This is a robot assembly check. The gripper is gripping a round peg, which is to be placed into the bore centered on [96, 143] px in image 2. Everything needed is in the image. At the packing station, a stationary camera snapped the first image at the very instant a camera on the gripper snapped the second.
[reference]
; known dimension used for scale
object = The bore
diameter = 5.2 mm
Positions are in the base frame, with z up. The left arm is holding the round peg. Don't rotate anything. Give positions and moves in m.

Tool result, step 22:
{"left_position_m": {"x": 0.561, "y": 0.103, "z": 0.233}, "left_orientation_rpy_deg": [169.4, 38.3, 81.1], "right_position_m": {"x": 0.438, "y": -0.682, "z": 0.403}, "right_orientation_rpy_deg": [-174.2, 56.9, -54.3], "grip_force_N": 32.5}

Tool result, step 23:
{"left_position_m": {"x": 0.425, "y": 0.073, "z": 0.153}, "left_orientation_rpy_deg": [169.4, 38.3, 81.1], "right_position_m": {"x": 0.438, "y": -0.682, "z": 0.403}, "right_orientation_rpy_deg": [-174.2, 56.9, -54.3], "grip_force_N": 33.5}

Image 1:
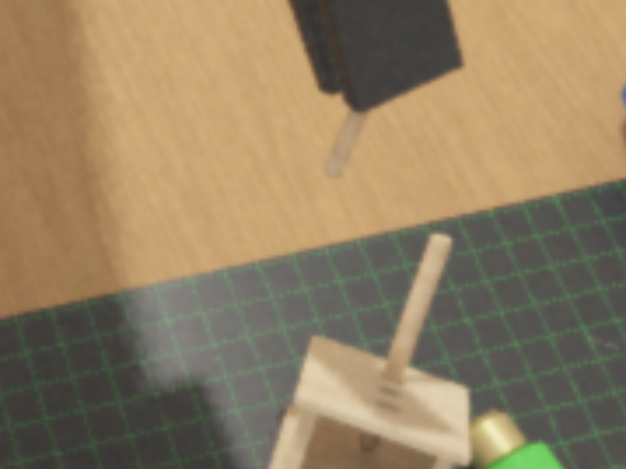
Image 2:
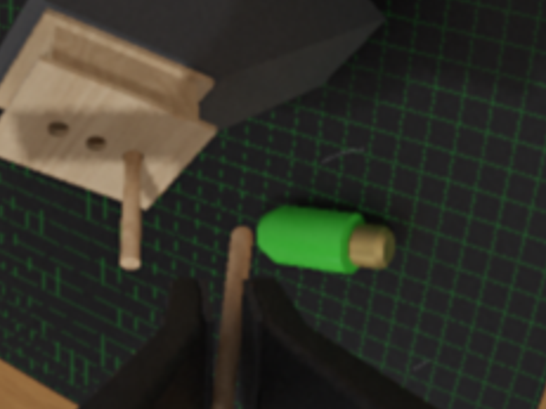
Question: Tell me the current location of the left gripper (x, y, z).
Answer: {"x": 0.425, "y": 0.073, "z": 0.153}
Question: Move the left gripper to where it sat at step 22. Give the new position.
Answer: {"x": 0.561, "y": 0.103, "z": 0.233}
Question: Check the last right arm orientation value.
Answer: [-174.2, 56.9, -54.3]
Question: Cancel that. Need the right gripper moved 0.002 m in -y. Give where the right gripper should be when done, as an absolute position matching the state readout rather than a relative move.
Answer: {"x": 0.438, "y": -0.684, "z": 0.403}
